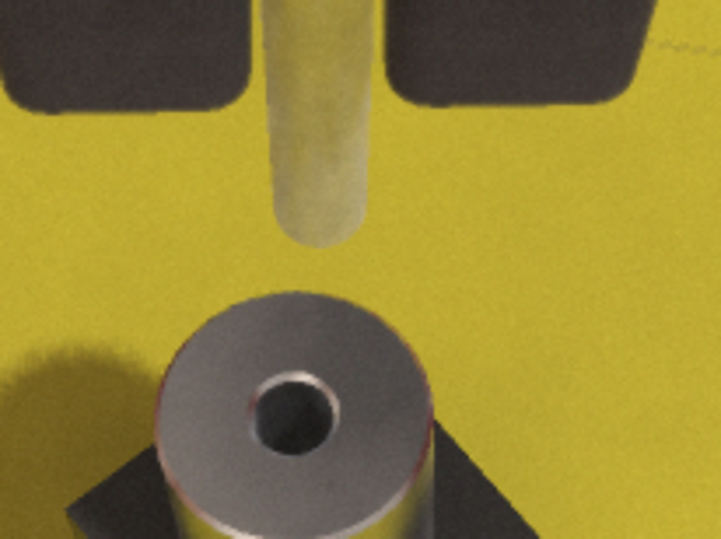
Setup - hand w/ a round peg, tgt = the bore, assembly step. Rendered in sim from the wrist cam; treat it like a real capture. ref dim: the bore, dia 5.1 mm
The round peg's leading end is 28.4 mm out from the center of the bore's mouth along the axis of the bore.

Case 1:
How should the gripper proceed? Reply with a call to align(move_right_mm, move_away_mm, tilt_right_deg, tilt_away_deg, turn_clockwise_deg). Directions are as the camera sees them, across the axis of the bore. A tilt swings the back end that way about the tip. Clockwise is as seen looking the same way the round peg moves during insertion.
align(-2.8, 1.6, -1, 8, 0)
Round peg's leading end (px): [319, 202]
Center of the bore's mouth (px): [292, 415]
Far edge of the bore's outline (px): [289, 378]
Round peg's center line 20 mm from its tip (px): [317, 24]
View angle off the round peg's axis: 22.0°
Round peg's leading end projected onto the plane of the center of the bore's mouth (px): [339, 433]
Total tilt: 8.0°
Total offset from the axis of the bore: 3 mm
